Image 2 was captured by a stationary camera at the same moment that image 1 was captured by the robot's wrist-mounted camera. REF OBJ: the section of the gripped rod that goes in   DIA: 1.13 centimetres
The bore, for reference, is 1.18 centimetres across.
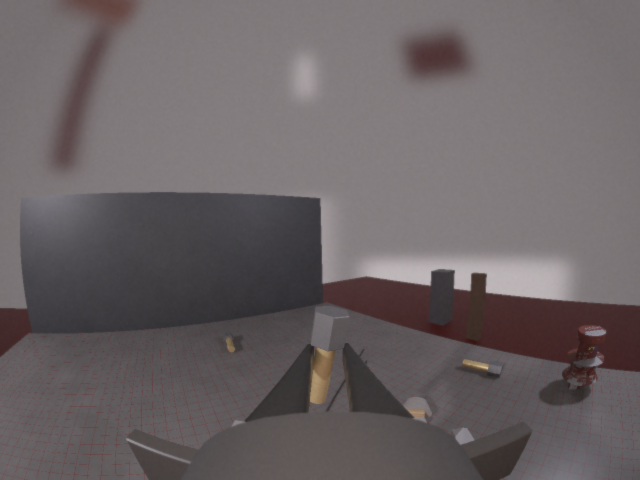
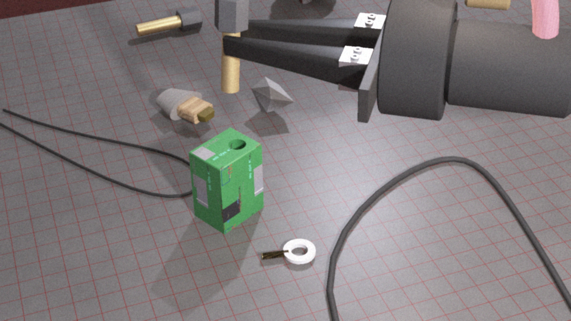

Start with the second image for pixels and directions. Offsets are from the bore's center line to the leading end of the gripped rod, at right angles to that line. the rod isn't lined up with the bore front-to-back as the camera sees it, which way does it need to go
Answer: forward, toward the camera

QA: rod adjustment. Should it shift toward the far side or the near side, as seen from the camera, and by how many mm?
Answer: Near side, 1.3 mm

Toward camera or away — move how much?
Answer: 1.3 mm toward the camera.

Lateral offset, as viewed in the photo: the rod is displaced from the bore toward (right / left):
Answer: Left

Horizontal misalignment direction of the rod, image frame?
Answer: left

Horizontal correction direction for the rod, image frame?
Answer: right

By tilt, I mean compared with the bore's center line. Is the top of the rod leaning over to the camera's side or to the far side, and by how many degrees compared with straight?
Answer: To the far side, 8.9 degrees.

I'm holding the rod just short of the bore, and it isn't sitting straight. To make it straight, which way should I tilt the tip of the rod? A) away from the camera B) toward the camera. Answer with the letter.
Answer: A

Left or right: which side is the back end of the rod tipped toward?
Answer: Right

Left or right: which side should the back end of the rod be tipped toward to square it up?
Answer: Left
